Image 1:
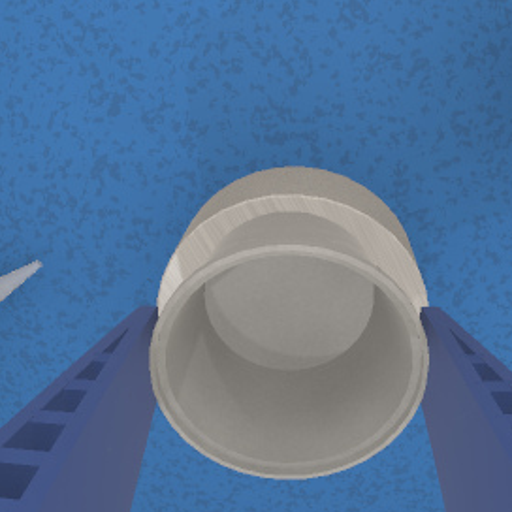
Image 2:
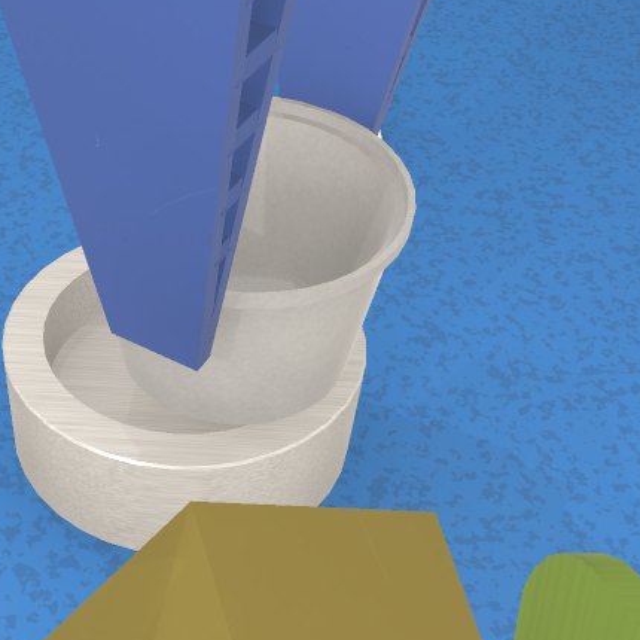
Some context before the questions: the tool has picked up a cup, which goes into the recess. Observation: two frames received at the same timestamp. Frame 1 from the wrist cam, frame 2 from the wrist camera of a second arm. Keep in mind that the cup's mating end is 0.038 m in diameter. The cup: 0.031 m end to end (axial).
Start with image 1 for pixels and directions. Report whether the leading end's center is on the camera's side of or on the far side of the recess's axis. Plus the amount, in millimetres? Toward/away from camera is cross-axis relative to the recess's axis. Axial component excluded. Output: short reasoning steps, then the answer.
Image 1: leading end at (289, 296), recess at (291, 327)
Image 2: leading end at (232, 337), recess at (183, 330)
Let g be the gap along the axis, d the offset away from image 1's camera, and s the offset to the right in image 1
s ≈ -1.2 mm
In image 1 it looks -6.5 mm out along the axis: 0.51 g + 0.86 d + 0.01 s = -6.5
In image 2 it looks -0.8 mm out along the axis: 0.75 g + 0.37 d - 0.55 s = -0.8
Solving: g = 2.5 mm, d = -9.0 mm
Answer: camera's side, 9.0 mm
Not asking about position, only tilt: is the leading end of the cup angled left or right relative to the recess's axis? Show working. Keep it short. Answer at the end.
Leading end at (289, 296)
30 mm back along its center line: (289, 375)
If it were straight, that would be at (280, 378)
The difference has a component of 8.2 px right
At about 5.94 px/mm, that's 8.2 / 5.94 = 1.4 mm
Its back end leans asin(1.4 / 30) = 3° that way, so its leading end points left
Answer: left
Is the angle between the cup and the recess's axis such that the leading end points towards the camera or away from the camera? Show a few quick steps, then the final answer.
If it were straight, the cup would be seen about 28° from end-on
It's seen about 26° from end-on
Its back end leans 28 - 26 = 2° towards the camera, so its leading end points away from the camera
Answer: away
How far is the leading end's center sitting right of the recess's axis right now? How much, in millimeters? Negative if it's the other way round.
-1.2
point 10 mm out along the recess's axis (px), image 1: (289, 351)
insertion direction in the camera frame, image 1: [0.06, -0.44, 0.90]
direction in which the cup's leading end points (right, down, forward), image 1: [0.01, -0.42, 0.91]
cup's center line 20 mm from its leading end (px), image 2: (241, 242)
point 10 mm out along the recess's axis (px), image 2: (185, 284)
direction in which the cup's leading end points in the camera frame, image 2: [0.01, 0.66, 0.75]
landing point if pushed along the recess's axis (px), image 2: (231, 348)
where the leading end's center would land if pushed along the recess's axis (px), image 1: (289, 291)
